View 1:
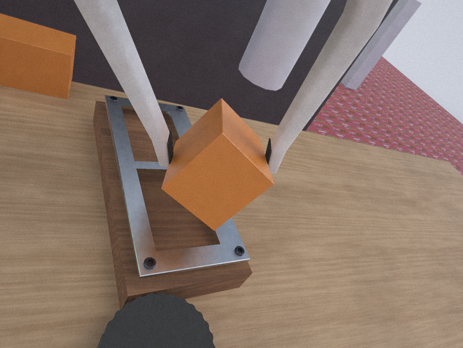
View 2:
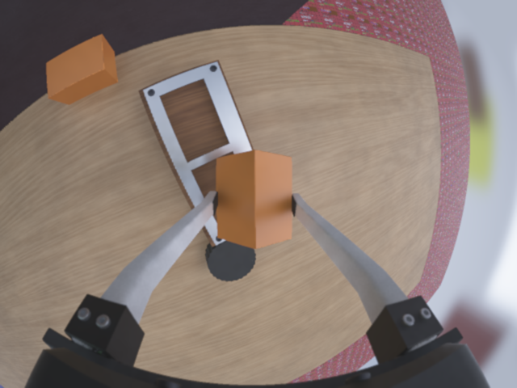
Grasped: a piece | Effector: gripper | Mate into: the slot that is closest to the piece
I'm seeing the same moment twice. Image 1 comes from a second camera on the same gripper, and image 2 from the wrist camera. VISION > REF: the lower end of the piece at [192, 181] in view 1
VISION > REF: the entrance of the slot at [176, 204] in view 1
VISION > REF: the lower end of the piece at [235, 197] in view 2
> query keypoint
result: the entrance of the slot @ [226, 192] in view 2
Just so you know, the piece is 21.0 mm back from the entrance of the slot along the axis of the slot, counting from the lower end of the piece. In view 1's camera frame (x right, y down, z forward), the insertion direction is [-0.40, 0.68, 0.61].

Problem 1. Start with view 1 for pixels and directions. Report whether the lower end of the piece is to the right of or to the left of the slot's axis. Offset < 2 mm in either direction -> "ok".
Right

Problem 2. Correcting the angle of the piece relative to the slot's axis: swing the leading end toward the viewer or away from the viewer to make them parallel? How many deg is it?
Away, 16°

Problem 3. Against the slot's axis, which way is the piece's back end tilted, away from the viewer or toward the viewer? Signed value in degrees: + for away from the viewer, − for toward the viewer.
16

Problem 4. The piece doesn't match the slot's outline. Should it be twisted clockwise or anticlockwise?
anticlockwise

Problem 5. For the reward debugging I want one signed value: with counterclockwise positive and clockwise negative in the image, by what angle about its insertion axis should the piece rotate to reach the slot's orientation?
29°

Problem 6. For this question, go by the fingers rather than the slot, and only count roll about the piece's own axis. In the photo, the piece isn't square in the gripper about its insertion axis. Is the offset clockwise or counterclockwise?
Counterclockwise

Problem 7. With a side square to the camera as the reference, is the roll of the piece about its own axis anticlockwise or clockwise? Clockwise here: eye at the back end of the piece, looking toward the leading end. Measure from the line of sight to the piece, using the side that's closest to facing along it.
Anticlockwise

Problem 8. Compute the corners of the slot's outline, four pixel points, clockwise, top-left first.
[136, 168], [191, 170], [220, 244], [156, 251]

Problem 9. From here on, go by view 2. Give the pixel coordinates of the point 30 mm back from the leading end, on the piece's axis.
[264, 198]

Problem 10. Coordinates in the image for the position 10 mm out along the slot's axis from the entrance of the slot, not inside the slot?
[228, 194]

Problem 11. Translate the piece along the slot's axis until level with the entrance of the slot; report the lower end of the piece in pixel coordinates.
[229, 191]

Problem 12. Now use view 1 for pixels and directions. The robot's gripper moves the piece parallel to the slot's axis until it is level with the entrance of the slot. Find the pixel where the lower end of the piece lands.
[181, 205]
